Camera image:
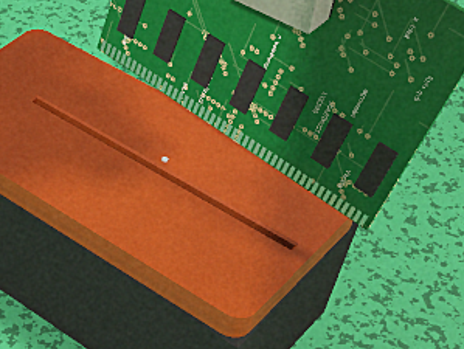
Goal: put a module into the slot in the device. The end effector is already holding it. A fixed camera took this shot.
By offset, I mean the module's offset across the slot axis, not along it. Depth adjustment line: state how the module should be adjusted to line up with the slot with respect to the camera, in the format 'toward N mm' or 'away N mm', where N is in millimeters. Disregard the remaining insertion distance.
away 4 mm
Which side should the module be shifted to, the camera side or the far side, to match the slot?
The far side, 4 mm.
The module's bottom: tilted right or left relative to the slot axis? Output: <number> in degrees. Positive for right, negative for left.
-9
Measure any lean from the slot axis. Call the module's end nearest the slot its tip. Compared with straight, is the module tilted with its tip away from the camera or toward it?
It's tilted with its tip toward the camera.
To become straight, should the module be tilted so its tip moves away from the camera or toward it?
It should be tilted so its tip moves away from the camera.
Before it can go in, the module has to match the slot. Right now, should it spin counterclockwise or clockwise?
counterclockwise
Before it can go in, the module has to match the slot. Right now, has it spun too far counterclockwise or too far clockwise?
clockwise
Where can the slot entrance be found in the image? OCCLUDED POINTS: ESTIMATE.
(155, 167)
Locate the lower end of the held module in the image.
(225, 133)
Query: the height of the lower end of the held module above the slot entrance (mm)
21
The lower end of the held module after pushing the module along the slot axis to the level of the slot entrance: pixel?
(212, 187)
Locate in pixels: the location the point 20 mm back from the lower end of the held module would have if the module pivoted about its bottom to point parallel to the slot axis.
(238, 77)
